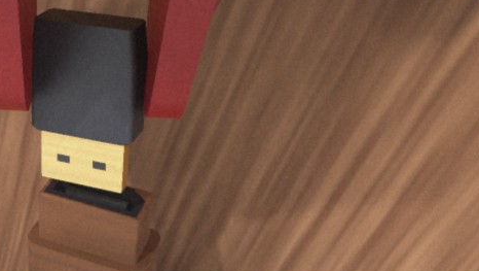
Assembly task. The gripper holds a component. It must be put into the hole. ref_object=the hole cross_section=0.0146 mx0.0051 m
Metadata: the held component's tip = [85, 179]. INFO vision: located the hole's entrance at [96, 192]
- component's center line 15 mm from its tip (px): [88, 94]
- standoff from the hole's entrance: 5 mm
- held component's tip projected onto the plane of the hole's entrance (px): [84, 201]

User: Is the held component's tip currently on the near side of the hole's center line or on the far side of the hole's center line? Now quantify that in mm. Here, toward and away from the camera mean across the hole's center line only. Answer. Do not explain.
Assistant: near side, 3 mm

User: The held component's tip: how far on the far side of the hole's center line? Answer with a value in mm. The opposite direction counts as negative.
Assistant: -3

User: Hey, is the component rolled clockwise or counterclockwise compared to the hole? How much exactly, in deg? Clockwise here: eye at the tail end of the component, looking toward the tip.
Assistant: clockwise, 0.1°

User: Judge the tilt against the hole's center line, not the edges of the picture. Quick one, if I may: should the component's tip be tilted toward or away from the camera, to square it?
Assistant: Away
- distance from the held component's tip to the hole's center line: 3 mm
